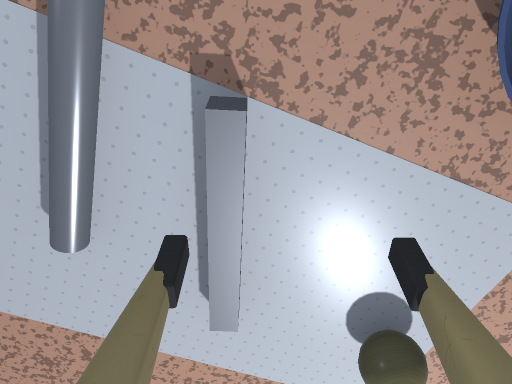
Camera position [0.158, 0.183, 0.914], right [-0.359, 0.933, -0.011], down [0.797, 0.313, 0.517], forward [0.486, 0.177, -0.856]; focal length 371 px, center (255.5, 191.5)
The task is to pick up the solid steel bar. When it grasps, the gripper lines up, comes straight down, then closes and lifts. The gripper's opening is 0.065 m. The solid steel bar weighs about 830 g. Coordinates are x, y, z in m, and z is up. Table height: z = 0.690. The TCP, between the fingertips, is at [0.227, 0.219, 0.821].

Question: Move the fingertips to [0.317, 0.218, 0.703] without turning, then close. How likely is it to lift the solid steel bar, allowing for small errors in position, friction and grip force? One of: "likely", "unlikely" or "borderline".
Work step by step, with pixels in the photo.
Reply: Open fingertips: [180, 230] and [271, 231]
Their height above the table: 0.013 m
Way in: clear.
The fingers overlap it by 0.012 m from their tips.
Width at the pads: 0.023 m
Once gripped, the pads press on it head-on.
Weight: about 830 g
Center of mass: [226, 230], 0.001 m horizontally from the middle of where it's gripped
The pads can hold that.
Answer: likely
